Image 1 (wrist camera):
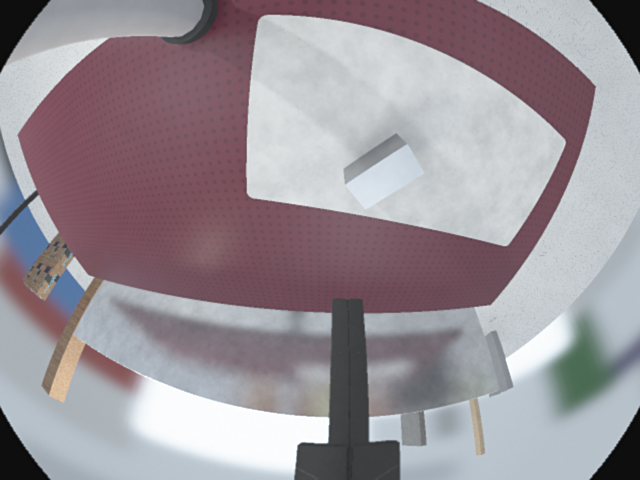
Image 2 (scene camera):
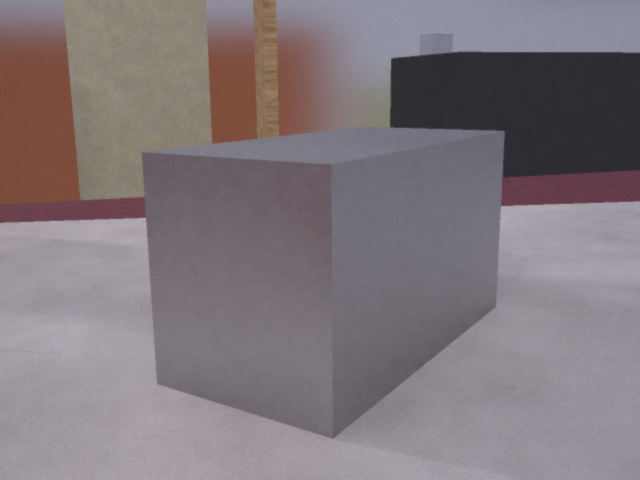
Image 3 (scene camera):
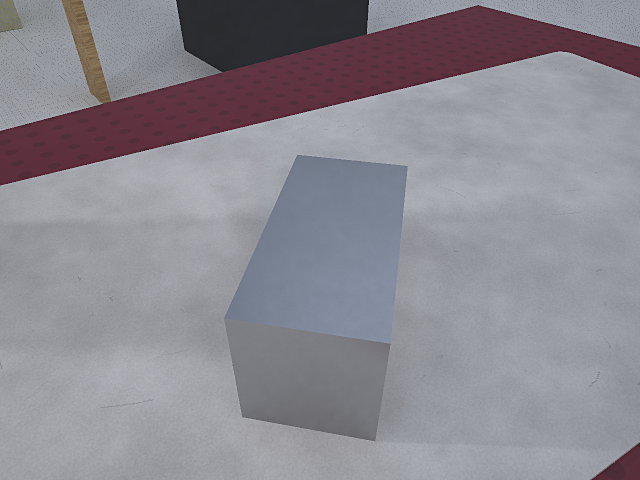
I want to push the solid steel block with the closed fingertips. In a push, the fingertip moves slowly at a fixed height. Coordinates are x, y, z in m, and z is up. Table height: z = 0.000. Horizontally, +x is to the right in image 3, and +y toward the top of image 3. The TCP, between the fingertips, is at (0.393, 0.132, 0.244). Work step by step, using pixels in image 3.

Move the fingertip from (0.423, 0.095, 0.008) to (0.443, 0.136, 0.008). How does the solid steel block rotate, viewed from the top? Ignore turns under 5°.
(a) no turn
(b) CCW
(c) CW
Center of mass: (331, 281)
Path: (243, 454) to (306, 349)
Looking along the push, its line passes 0.001 m left of the center of mass.
That leaves almost no lever to turn it.
Answer: a
